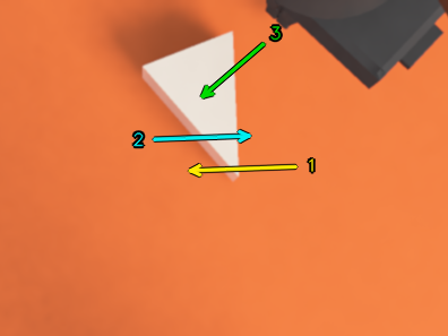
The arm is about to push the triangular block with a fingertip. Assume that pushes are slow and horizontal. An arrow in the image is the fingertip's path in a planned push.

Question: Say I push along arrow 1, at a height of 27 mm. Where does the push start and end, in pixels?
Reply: From (295, 166) to (190, 170)

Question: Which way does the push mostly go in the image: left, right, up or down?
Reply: left

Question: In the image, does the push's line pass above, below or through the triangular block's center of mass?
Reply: Below it

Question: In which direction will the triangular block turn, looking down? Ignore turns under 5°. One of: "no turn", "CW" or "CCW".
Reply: CW
